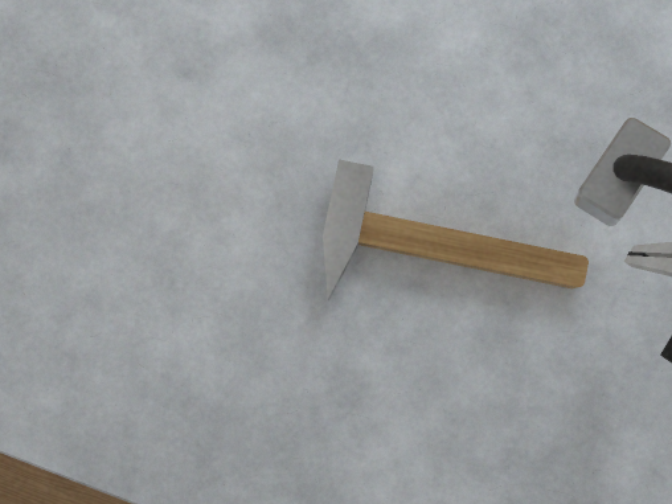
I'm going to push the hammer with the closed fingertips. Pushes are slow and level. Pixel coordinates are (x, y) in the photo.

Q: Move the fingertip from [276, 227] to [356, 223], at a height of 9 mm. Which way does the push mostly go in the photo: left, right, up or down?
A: right

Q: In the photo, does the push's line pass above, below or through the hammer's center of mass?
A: Through it

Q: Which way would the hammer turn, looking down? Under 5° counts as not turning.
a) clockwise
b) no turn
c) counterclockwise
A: b
